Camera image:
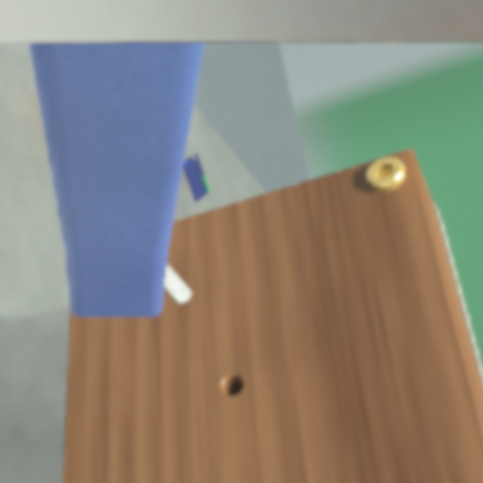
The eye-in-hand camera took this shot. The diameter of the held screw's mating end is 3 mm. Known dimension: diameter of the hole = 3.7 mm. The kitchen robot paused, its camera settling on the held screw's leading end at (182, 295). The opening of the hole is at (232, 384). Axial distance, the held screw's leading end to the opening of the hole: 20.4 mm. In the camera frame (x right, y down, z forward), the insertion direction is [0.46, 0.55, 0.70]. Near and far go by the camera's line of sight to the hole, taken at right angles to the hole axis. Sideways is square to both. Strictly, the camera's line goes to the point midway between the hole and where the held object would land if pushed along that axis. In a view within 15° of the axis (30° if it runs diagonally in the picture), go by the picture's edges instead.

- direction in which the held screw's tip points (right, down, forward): [0.47, 0.53, 0.70]
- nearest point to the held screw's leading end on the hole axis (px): (185, 329)
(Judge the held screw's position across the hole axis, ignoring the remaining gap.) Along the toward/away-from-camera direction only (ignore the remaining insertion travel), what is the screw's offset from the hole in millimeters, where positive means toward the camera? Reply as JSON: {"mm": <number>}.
{"mm": -5.7}
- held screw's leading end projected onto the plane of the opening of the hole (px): (229, 352)
